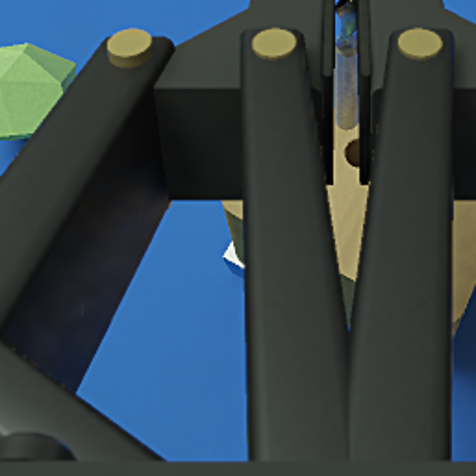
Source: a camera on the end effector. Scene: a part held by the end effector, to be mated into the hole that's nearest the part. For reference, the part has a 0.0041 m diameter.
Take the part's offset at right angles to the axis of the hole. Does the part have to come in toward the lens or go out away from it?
out
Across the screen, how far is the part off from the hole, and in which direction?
3 mm to the left
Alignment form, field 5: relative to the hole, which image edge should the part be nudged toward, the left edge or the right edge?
Right edge
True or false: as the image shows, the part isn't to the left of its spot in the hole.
False
